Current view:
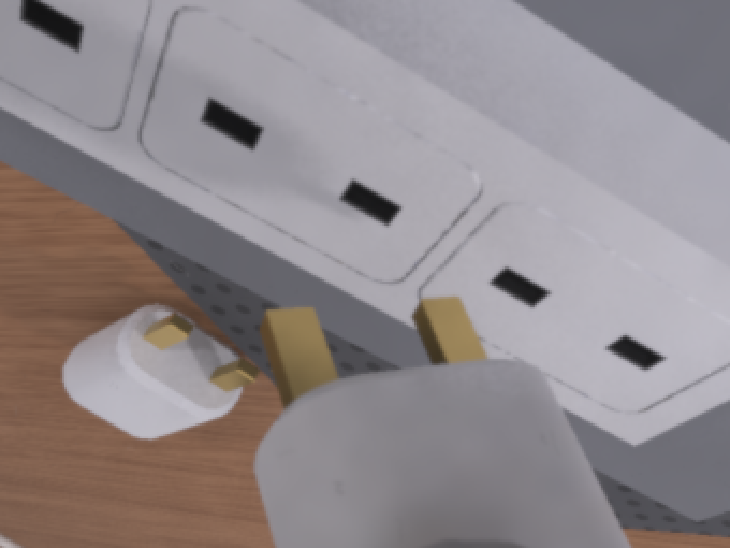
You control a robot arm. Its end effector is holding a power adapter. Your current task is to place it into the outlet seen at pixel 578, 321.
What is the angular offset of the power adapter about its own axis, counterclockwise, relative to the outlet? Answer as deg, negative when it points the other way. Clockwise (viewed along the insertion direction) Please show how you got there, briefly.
Across its tip, its midline runs from (261,317) to (453,302)
Matched to the outlet, that would run from (263,312) to (450,306)
So it's rolled about 4° counterclockwise
Final answer: 4

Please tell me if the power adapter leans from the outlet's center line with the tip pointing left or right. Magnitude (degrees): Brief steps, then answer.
Tip at (363,309)
30 mm back along its center line: (440,505)
If it were straight, that would be at (272,511)
The difference has a component of 155.2 px right
At about 8.46 px/mm, that's 155.2 / 8.46 = 18.3 mm
Its rear end leans asin(18.3 / 30) = 38° that way, so its tip points left
Final answer: 38° left

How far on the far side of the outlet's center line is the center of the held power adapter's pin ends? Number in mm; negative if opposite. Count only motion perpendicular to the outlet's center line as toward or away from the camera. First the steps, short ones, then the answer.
Tip at (363,309), outlet at (578,321)
Gap along the axis ≈ 16.2 mm
Pushed straight in, it lands at (402,222)
Its miss has a component of 34.2 px toward the camera
Scale that way ≈ 3.84 px/mm
Offset = 34.2 / 3.84 = 8.9 mm
Final answer: -8.9

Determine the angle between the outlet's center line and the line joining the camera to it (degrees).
56

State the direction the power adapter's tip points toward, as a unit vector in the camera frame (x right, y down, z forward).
[-0.39, -0.76, 0.52]

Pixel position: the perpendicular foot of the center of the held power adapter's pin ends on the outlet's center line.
(554,409)
